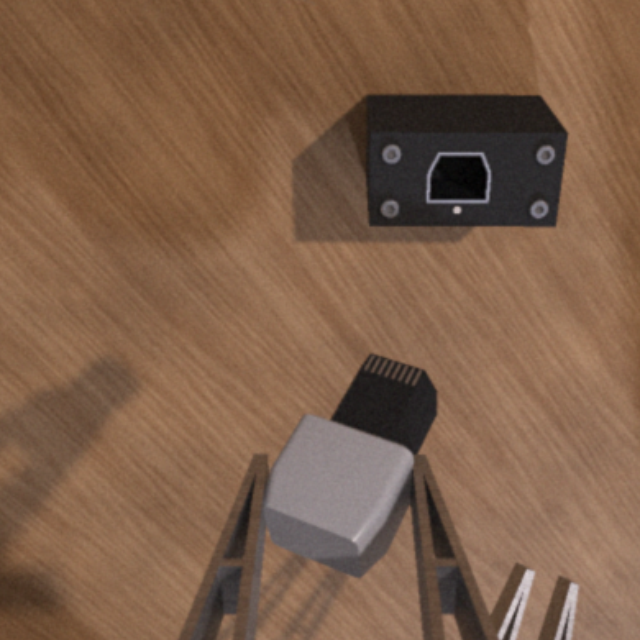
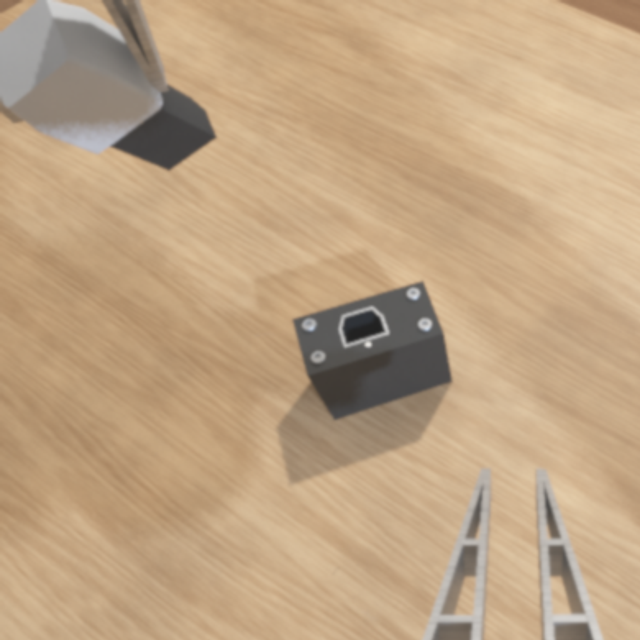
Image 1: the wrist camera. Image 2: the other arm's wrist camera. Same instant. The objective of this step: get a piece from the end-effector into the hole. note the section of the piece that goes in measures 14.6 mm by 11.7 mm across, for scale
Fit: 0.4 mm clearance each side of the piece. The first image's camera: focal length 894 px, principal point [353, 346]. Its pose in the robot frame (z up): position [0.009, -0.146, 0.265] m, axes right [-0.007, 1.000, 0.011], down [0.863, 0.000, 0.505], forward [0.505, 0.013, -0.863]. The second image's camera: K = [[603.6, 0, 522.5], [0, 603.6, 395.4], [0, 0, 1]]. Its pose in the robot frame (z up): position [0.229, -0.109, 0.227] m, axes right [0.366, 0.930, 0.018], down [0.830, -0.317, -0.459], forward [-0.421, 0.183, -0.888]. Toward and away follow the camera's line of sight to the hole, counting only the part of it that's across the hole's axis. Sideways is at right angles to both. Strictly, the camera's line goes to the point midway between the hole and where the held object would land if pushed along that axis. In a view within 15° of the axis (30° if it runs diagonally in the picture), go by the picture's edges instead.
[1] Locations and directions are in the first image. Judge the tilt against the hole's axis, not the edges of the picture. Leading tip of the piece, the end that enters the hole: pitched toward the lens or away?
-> Toward the lens
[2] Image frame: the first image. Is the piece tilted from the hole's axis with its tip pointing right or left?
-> right
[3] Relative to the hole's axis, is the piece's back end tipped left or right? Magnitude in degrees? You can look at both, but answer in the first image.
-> left, 30°
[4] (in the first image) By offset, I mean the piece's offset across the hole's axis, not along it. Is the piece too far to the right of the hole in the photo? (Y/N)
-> N
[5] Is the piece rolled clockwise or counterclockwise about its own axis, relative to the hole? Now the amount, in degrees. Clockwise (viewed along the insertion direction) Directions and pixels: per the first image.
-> 0°
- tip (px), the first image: [399, 381]
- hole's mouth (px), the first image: [459, 177]
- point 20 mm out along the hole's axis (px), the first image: [468, 205]
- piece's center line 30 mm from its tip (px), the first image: [324, 521]
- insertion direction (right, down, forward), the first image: [-0.01, -0.50, 0.86]
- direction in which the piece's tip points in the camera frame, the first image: [0.42, -0.71, 0.56]
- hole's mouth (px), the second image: [362, 325]
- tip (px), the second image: [184, 132]
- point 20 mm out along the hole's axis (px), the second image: [349, 293]
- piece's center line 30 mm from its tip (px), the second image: [49, 65]
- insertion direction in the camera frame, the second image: [-0.02, 0.46, 0.89]
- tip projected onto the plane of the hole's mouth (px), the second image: [308, 351]
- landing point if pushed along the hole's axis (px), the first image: [379, 191]
